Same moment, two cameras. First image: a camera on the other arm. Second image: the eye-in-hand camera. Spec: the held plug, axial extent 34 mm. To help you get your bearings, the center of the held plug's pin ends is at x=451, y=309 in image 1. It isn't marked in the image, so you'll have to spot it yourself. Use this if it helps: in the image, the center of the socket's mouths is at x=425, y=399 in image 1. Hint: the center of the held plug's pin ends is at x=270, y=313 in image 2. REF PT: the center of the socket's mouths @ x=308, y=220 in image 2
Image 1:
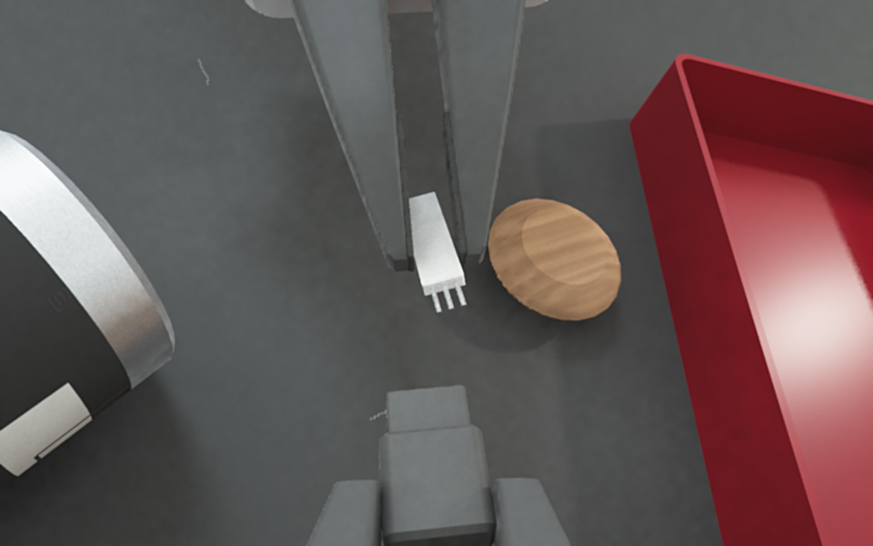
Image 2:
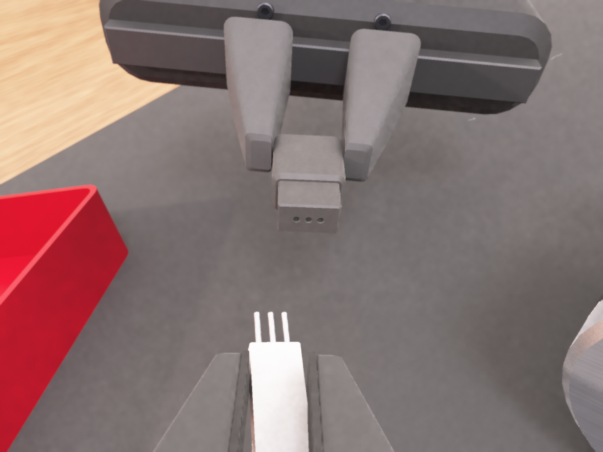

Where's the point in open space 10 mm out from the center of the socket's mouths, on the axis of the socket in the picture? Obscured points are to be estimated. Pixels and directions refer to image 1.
x=420, y=350

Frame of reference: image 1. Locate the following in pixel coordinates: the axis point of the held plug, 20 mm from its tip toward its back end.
x=430, y=242

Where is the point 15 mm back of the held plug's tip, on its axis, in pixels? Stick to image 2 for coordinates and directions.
x=277, y=393

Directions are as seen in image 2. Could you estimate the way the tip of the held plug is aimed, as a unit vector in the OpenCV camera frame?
[-0.12, -0.74, 0.66]

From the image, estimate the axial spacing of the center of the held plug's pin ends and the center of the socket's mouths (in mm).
21.3

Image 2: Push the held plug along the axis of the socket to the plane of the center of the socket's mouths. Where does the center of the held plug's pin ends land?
x=274, y=230

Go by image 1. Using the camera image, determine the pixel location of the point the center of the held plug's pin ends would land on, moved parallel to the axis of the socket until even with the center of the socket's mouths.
x=466, y=405

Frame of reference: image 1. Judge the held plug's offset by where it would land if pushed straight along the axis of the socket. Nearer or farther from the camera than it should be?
farther

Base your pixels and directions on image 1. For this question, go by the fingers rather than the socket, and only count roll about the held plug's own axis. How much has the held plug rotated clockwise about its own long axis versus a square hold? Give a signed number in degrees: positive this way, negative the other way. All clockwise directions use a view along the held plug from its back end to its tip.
9

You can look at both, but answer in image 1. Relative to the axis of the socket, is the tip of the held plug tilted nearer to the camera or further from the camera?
nearer

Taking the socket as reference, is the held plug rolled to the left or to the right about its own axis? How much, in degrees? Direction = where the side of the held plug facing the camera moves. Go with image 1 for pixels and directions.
8° left
